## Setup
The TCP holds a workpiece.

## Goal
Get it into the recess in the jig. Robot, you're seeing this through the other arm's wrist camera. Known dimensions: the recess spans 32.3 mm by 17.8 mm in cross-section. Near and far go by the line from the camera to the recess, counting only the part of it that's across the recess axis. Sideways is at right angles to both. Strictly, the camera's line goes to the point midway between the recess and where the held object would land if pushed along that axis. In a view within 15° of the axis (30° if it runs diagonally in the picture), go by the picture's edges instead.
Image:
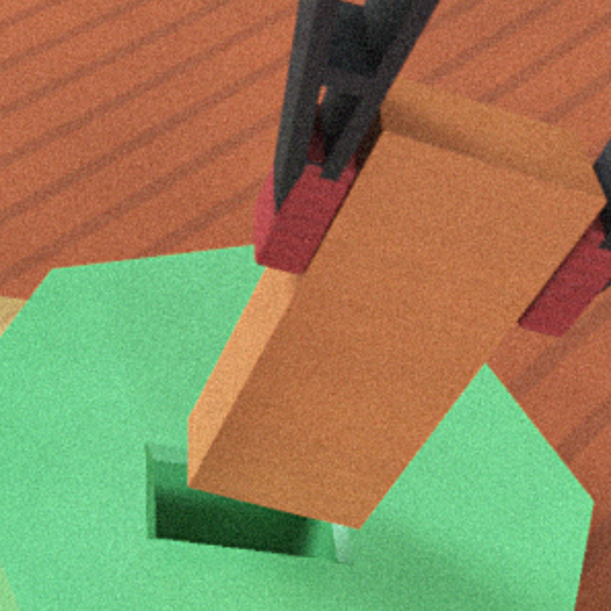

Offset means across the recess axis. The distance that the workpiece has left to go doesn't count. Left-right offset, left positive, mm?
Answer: -2 mm
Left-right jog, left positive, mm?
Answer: 2 mm
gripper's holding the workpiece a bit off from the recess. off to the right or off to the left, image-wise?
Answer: to the right
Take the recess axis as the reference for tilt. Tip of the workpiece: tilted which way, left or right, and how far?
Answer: 5° to the left
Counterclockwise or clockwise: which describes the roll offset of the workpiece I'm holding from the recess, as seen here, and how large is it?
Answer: Clockwise, 3°.
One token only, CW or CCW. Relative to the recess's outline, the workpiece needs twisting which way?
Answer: CCW
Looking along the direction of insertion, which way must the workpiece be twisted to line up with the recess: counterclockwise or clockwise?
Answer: counterclockwise
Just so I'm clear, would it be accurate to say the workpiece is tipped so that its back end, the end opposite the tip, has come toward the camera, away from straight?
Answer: No
